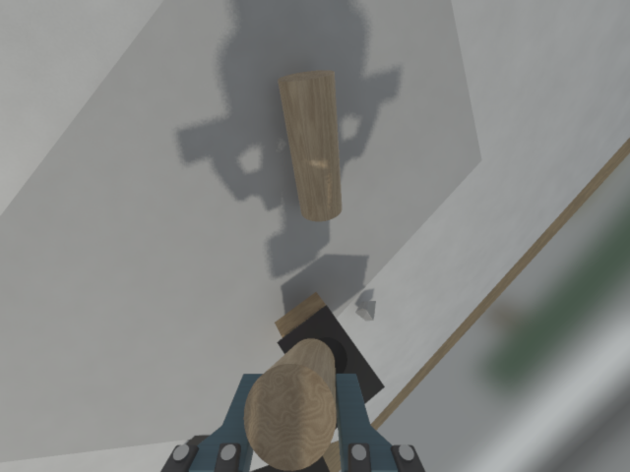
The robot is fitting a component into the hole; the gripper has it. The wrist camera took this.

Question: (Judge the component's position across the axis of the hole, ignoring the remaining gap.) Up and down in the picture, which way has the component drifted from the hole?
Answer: Up
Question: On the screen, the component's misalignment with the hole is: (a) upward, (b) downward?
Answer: (a) upward
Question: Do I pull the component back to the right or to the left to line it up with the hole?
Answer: right
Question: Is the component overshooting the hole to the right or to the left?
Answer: left
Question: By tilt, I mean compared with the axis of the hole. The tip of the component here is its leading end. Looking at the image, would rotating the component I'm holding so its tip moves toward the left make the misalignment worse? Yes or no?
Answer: No
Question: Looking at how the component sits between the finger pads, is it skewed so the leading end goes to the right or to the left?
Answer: Right
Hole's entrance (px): (326, 358)
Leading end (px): (311, 363)
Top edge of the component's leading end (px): (311, 338)
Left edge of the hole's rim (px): (306, 358)
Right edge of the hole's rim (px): (347, 358)
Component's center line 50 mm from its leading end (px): (302, 384)
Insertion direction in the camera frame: [0.00, 0.27, 0.96]
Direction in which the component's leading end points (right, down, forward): [0.07, 0.28, 0.96]
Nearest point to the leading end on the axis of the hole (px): (329, 367)
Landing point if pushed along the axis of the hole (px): (311, 355)
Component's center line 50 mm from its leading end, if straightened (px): (309, 385)
